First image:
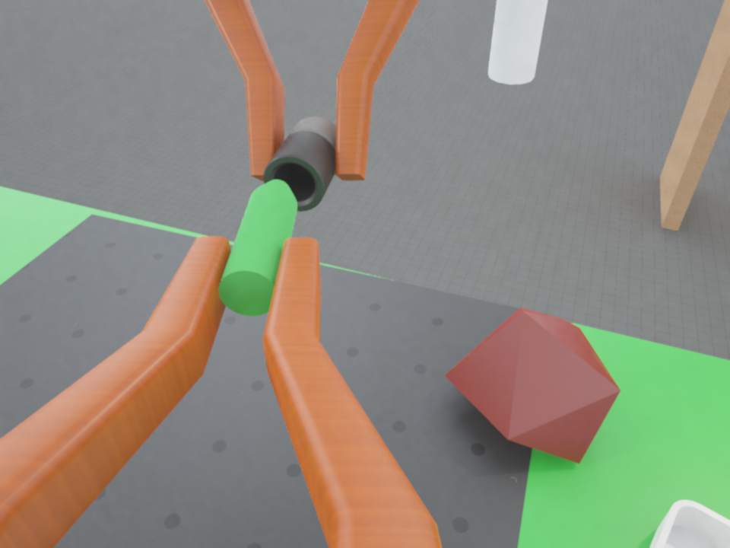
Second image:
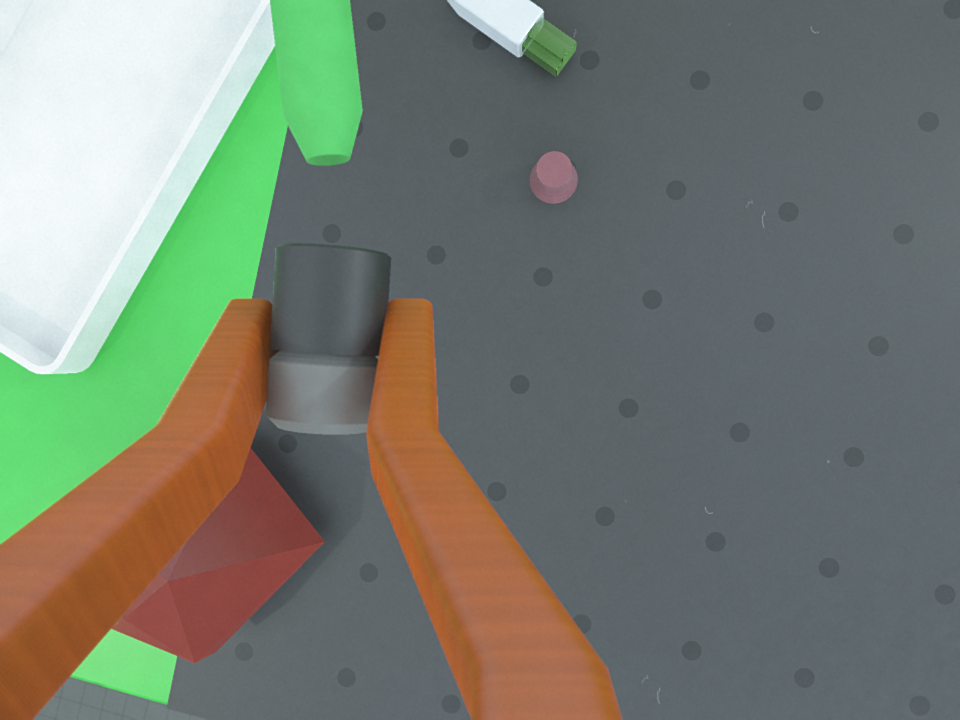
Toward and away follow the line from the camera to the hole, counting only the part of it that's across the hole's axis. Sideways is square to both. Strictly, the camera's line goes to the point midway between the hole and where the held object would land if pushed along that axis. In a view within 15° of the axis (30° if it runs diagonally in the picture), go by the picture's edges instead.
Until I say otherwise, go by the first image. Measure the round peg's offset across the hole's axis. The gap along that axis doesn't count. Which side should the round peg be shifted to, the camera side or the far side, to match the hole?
The far side, 4.0 mm.
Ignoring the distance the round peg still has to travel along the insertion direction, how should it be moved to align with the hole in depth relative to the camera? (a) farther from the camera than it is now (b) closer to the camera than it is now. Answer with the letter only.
a
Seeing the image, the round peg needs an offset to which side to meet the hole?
The right
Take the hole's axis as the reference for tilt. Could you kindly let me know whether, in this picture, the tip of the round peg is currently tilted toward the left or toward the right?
The tip is tilted toward the left.
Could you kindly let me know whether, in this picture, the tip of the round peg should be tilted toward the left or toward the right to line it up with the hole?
The tip should be tilted toward the right.
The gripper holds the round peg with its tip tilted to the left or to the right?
The tip is tilted to the left.
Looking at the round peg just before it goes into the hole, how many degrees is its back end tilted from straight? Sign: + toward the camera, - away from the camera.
+5.8°
